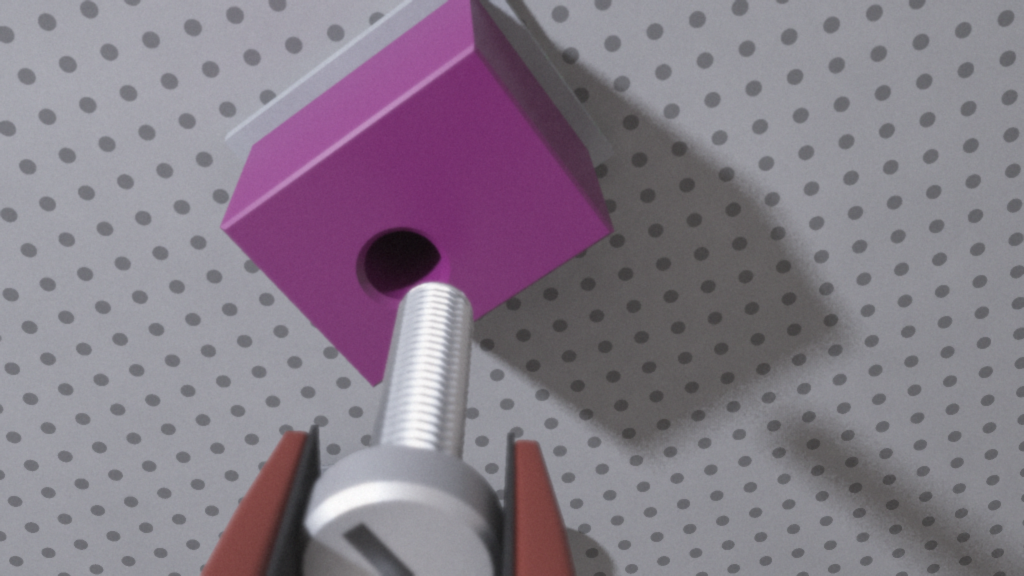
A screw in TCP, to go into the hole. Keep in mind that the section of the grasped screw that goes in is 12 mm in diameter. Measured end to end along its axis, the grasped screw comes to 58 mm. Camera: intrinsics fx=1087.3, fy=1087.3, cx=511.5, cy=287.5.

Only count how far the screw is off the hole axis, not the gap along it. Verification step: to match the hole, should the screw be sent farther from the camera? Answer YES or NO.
NO
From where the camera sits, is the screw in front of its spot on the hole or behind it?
behind
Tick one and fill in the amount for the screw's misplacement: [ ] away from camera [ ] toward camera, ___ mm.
Away from camera, 0.7 mm
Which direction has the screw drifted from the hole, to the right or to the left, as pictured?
It has drifted to the right.
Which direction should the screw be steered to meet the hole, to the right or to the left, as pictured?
It should be steered to the left.
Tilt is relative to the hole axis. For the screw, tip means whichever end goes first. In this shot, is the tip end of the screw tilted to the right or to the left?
It's tilted to the right.
